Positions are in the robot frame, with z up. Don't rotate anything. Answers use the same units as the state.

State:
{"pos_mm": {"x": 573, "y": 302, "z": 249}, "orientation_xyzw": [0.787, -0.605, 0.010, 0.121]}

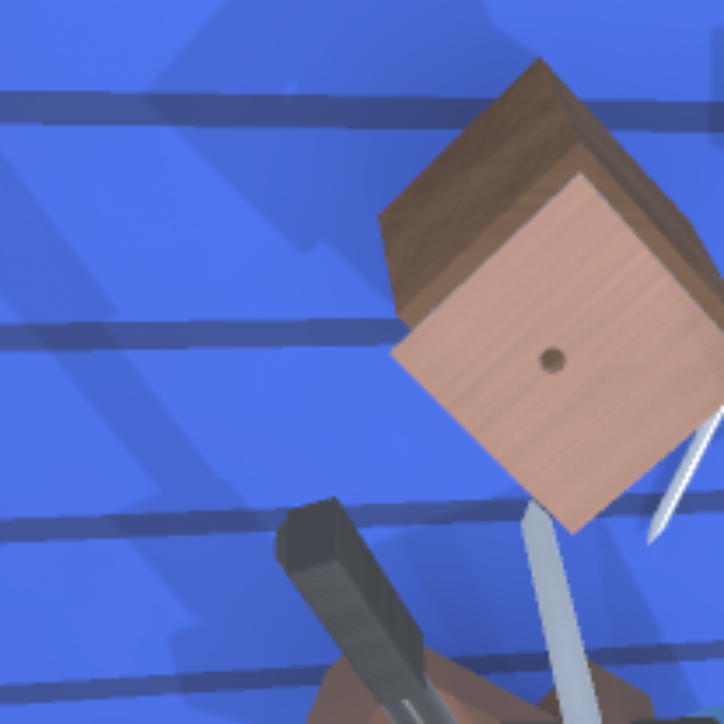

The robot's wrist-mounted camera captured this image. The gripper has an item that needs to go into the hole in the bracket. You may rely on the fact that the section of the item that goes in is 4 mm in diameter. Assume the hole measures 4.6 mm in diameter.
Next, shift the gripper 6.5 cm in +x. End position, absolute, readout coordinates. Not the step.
{"x": 638, "y": 302, "z": 249}
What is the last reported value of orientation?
[0.787, -0.605, 0.010, 0.121]
